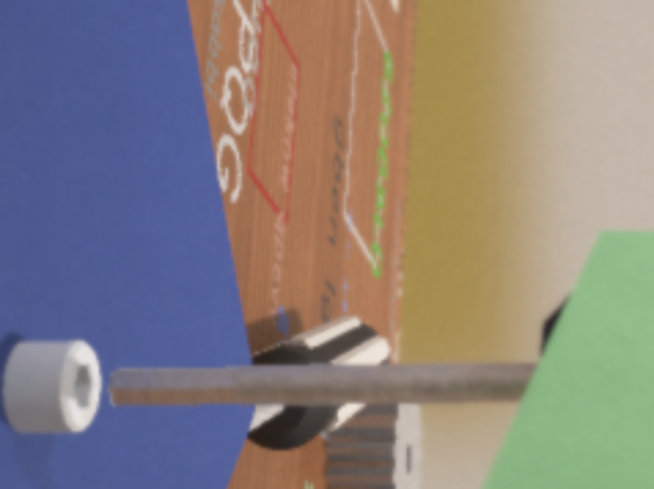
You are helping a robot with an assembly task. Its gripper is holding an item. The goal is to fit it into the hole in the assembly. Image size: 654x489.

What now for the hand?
It's lined up and straight, so slide it straight in.
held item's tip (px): [114, 386]
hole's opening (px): [84, 386]
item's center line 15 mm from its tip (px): [304, 384]
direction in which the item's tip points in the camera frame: [-1.00, 0.01, 0.01]
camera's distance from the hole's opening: 12.0 cm
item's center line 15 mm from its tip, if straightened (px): [304, 385]
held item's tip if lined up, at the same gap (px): [115, 386]
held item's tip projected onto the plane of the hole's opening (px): [84, 387]
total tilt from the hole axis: 0°
